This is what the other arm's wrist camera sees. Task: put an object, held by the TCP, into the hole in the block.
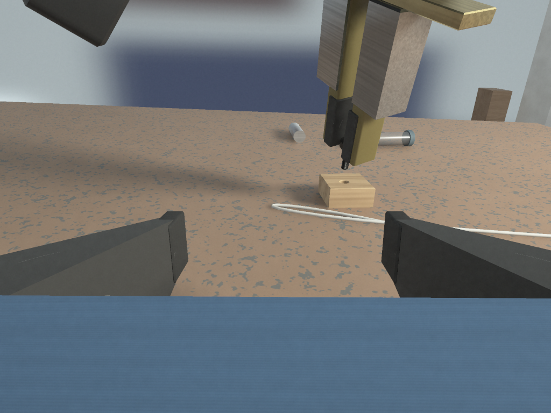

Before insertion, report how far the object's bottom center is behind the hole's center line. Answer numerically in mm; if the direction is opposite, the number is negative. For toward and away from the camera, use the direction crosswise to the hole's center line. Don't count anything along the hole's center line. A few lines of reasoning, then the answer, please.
Bottom at [344, 167], hole at [344, 181]
Gap along the axis ≈ 9.6 mm
Pushed straight in, it lands at [343, 180]
Its miss has a component of 0.8 px away from the viewer
Scale that way ≈ 0.45 px/mm
Offset = 0.8 / 0.45 = 1.8 mm
=> 1.8
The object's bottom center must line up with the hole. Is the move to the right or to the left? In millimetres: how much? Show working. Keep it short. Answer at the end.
Bottom at [344, 167], hole at [344, 181]
Gap along the axis ≈ 9.6 mm
Pushed straight in, it lands at [343, 180]
Its miss has a component of 1.0 px to the left
Scale that way ≈ 1.44 px/mm
Offset = 1.0 / 1.44 = 0.7 mm
=> 0.7 mm right
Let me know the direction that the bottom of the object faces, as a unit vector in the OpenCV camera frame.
[-0.01, 0.72, 0.70]
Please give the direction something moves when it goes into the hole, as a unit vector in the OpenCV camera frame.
[-0.02, 0.92, 0.39]
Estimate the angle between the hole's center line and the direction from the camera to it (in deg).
72
